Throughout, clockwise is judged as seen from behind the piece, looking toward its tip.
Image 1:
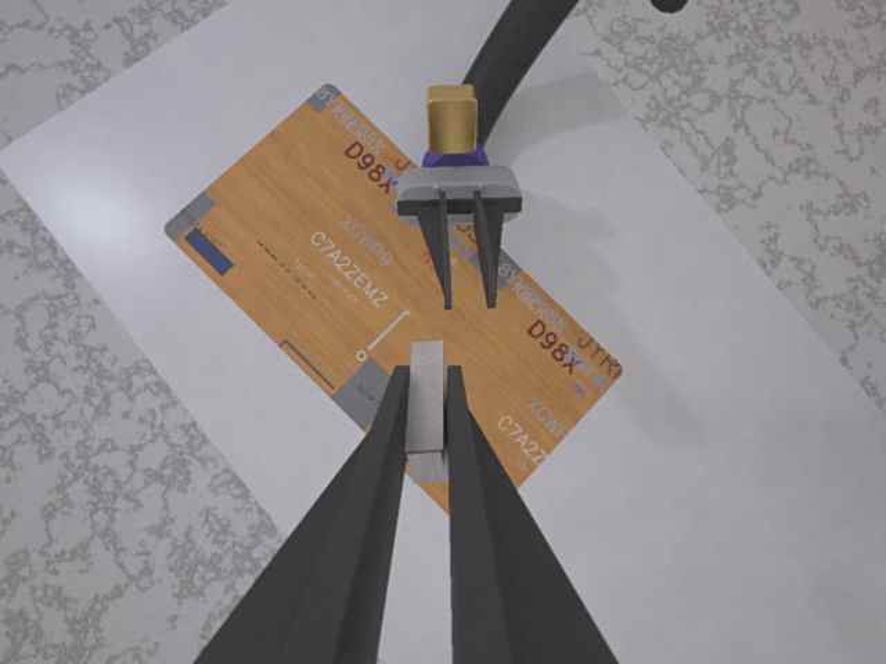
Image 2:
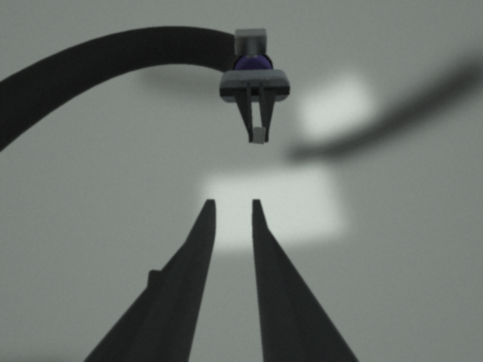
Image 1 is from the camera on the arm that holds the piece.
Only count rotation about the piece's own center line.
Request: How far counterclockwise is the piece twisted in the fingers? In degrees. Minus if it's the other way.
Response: 6
